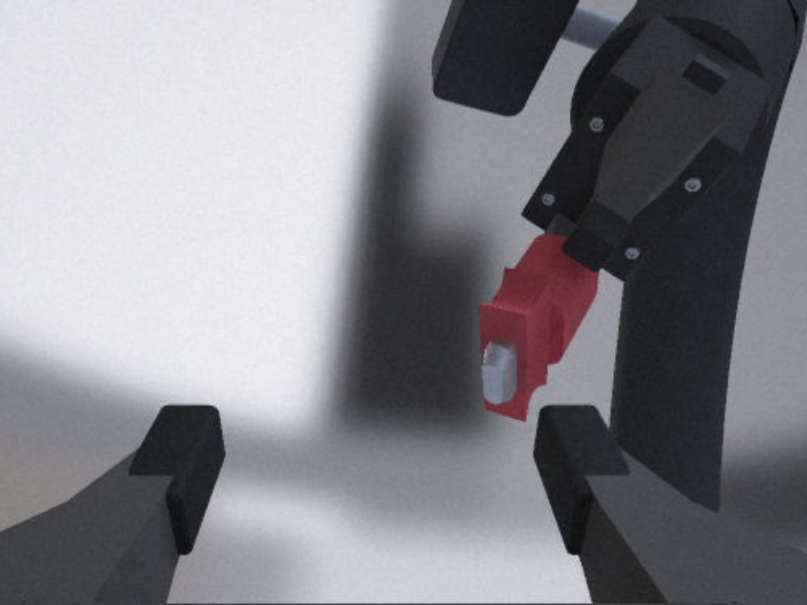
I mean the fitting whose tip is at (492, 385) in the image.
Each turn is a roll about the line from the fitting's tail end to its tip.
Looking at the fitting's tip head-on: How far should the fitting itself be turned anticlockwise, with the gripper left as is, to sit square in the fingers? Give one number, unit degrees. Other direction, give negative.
-28
